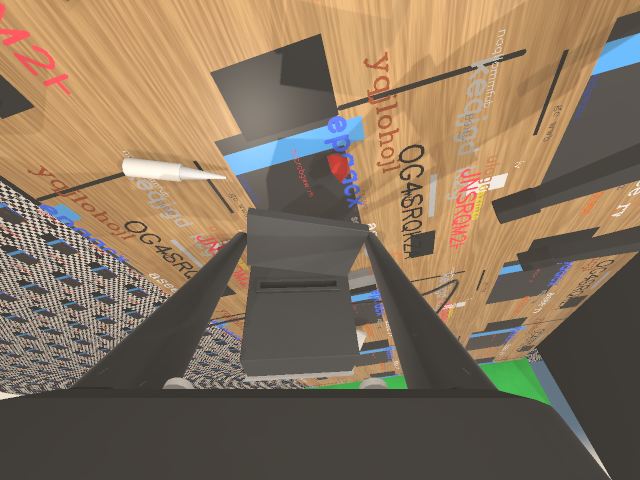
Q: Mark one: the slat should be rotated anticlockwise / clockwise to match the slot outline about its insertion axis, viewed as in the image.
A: anticlockwise
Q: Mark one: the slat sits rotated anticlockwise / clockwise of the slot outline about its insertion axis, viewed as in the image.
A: clockwise
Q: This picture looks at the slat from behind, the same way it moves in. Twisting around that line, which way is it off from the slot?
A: Clockwise.
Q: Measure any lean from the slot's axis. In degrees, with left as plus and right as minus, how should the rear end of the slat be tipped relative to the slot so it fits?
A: +8°
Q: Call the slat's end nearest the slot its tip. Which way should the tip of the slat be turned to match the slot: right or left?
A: Right
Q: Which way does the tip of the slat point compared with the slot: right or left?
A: Left
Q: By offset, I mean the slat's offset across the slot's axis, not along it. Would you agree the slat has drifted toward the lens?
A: Yes
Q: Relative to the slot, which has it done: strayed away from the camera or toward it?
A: toward
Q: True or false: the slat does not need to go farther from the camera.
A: False
